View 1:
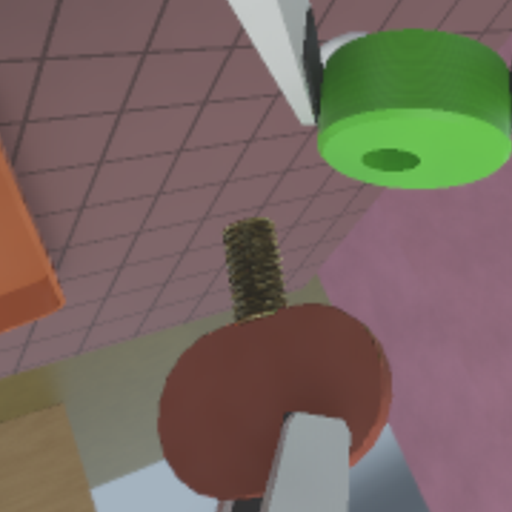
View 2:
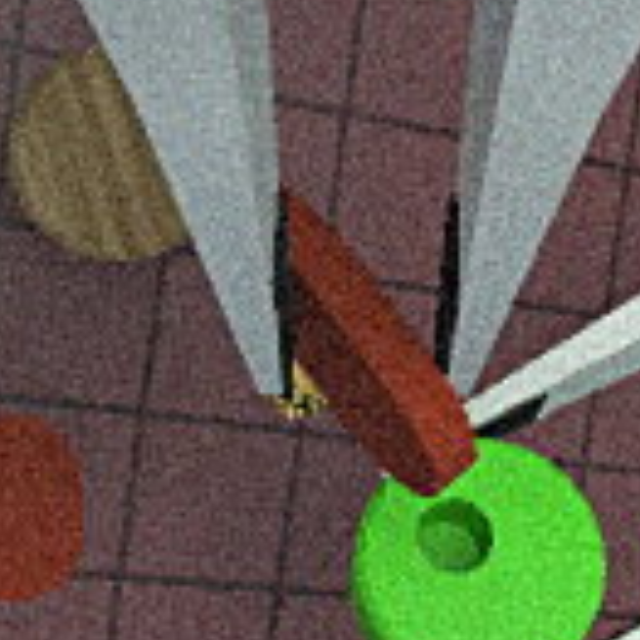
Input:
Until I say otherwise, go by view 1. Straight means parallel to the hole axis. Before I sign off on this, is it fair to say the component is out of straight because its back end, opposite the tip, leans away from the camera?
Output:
No
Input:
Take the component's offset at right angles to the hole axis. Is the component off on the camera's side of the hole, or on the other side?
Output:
the other side
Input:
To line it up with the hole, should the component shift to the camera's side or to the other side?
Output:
the camera's side
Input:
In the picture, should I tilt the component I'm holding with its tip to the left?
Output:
No
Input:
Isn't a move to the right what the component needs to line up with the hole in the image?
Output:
Yes
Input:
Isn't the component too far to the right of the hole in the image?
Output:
No
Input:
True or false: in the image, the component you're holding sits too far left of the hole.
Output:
True
